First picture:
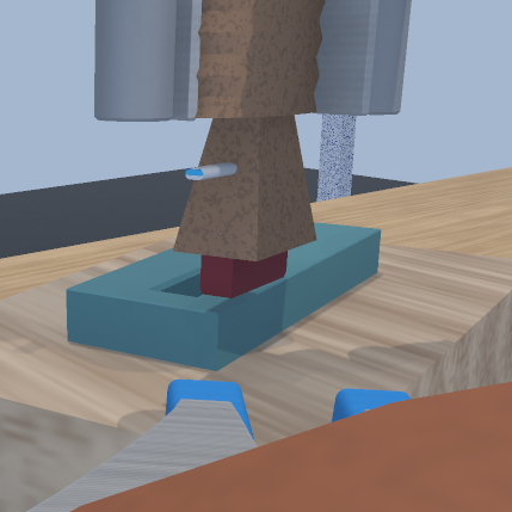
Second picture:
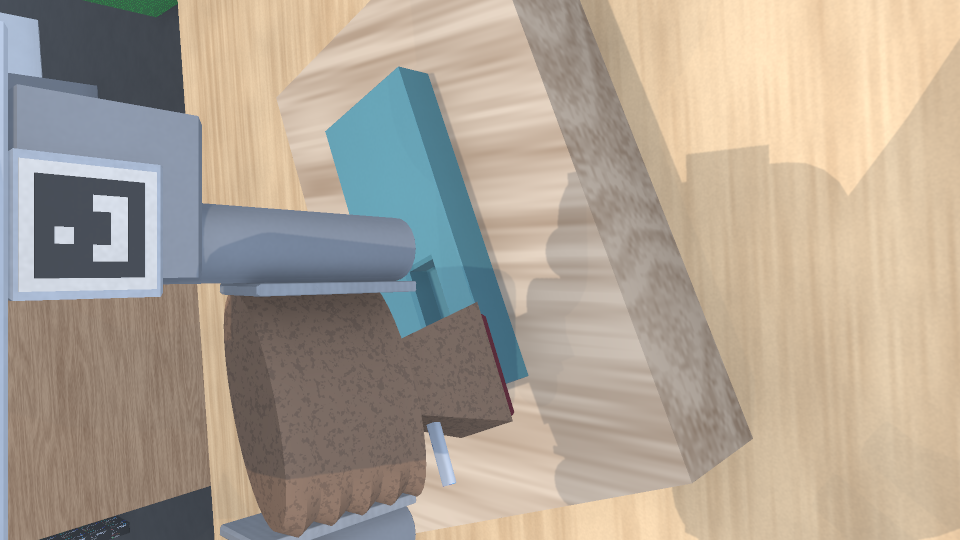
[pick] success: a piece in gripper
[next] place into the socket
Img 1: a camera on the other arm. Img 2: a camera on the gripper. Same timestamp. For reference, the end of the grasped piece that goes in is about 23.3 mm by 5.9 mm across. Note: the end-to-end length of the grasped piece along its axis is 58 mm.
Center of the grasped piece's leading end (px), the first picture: [244, 285]
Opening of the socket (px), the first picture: [207, 277]
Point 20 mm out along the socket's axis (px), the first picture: [209, 179]
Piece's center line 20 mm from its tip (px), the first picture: [251, 172]
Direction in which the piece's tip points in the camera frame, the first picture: [0.00, 0.96, 0.29]
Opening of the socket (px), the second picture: [433, 314]
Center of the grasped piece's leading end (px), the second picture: [491, 367]
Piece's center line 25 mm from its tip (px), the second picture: [407, 380]
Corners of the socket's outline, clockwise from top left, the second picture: [406, 272], [429, 259], [461, 360], [436, 370]
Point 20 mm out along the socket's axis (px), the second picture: [371, 324]
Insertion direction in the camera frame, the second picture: [0.65, -0.05, 0.76]
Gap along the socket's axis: 5 mm
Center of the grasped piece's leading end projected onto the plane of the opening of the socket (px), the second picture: [504, 363]
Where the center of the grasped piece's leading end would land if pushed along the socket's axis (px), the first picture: [243, 310]
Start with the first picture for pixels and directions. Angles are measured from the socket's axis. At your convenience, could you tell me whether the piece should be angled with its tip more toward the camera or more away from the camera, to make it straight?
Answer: Away
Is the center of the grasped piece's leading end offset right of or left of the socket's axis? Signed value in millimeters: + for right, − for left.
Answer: 7
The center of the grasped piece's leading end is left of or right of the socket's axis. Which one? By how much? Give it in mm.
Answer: 7 mm right
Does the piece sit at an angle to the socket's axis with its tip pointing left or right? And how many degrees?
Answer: 1° left
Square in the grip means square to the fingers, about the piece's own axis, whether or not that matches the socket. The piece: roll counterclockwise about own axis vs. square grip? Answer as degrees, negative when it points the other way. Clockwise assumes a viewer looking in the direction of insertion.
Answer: 22
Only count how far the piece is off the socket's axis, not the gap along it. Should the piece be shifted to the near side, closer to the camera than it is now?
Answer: No
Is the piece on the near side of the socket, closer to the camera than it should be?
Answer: Yes
